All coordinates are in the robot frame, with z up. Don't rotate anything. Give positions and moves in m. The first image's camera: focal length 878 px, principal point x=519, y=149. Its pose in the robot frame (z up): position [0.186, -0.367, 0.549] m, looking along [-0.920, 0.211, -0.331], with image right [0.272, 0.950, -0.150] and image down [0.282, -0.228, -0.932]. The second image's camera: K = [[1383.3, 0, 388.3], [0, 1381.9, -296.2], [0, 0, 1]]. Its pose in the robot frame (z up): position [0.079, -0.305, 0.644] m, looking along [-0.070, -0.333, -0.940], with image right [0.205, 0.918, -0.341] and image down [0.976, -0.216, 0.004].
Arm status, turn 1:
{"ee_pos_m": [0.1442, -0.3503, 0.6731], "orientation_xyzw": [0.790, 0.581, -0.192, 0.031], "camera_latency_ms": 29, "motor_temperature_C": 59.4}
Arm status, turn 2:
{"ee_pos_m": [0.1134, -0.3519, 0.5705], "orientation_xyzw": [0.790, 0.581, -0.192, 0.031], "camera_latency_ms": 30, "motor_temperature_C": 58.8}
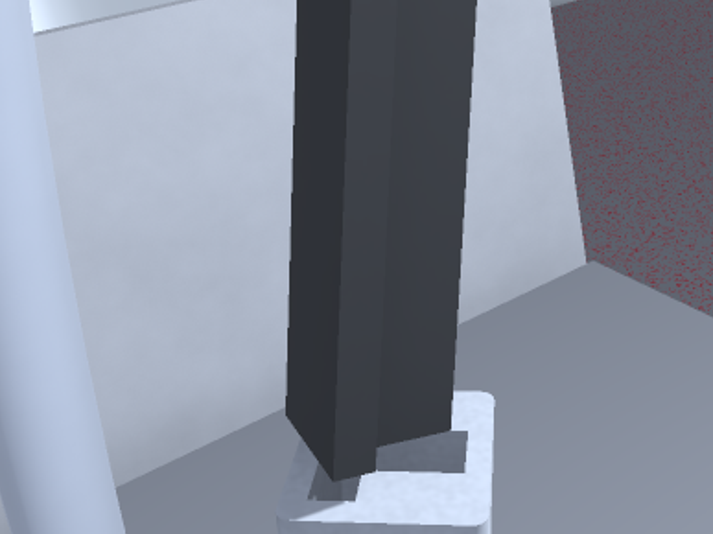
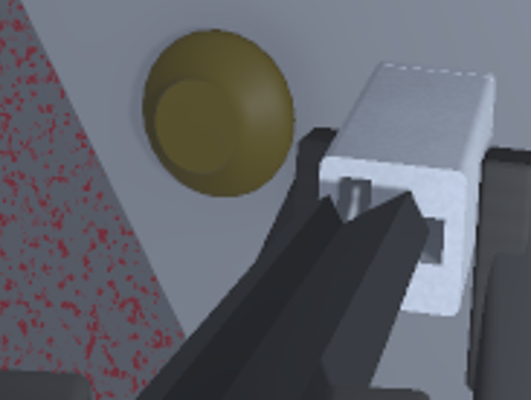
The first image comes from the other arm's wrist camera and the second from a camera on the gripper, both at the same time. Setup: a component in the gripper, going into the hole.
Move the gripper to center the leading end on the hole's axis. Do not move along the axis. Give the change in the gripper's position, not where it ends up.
[0.0009, 0.0014, -0.0003]
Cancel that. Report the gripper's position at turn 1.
[0.1442, -0.3503, 0.6731]
